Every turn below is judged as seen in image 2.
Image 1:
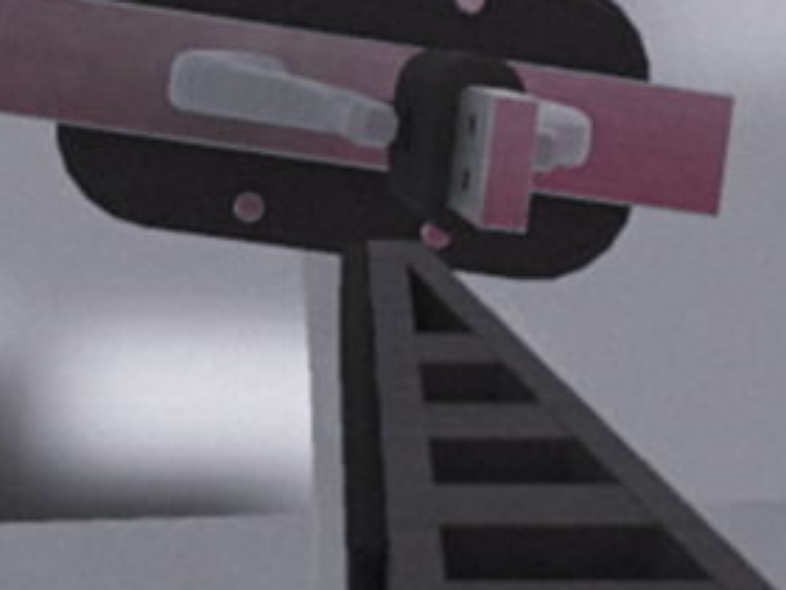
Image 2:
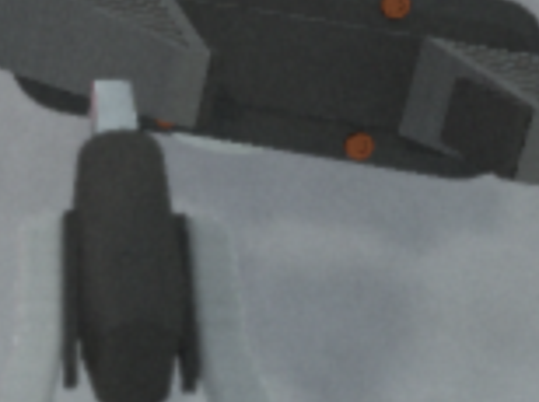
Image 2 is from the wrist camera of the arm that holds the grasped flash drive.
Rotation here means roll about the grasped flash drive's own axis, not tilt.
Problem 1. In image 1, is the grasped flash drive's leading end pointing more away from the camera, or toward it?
toward

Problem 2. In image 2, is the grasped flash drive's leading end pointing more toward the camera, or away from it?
away

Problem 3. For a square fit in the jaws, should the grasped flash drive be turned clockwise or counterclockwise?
counterclockwise

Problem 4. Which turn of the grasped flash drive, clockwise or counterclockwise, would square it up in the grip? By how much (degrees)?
counterclockwise, 2°
